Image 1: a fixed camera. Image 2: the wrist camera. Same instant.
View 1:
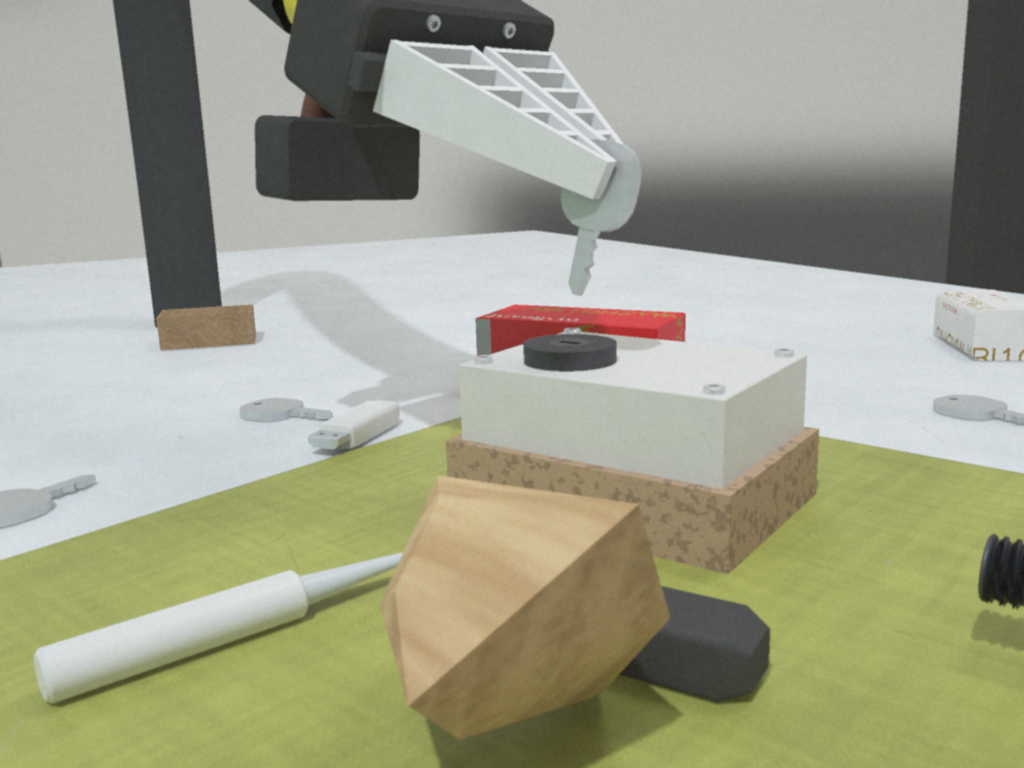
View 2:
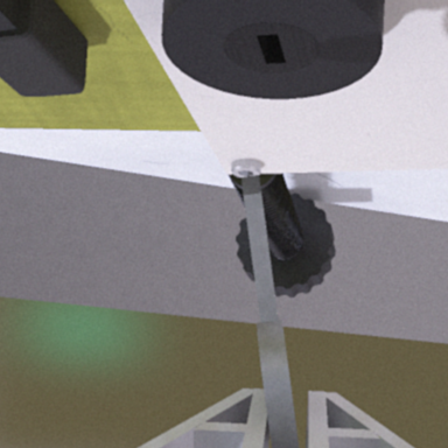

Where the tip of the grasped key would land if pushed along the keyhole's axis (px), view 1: [577, 345]
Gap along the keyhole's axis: 16 mm
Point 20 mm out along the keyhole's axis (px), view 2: [265, 195]
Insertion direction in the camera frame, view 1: [0.03, 0.97, 0.24]
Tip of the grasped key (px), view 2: [250, 177]
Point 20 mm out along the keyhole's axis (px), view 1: [568, 279]
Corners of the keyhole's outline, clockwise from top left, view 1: [557, 342], [562, 340], [582, 342], [577, 344]
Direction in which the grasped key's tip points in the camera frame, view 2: [-0.14, -0.99, -0.06]
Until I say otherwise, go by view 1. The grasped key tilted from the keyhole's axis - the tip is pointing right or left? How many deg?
Left, 12.5°
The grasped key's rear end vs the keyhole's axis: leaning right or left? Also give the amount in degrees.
Right, 12.5°
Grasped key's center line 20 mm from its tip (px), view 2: [269, 320]
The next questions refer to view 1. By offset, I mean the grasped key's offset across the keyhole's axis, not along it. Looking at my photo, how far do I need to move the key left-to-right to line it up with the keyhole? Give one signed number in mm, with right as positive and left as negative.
-2 mm
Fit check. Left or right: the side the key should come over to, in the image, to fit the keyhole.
Left
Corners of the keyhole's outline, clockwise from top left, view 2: [256, 35], [277, 33], [286, 62], [266, 63]
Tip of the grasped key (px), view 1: [577, 295]
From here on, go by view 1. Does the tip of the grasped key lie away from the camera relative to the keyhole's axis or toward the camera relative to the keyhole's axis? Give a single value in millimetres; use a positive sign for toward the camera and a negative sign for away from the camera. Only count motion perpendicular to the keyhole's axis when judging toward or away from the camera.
5
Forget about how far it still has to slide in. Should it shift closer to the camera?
No
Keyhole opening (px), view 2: [271, 49]
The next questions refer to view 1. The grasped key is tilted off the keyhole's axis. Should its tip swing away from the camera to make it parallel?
Yes
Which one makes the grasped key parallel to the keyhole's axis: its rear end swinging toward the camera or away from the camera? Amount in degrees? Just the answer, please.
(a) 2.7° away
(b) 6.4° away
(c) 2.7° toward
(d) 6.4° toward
c
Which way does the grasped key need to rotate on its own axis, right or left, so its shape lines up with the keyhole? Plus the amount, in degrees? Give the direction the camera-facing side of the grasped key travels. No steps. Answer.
Right, 8.0°
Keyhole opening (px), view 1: [569, 342]
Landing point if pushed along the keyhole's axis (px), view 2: [255, 68]
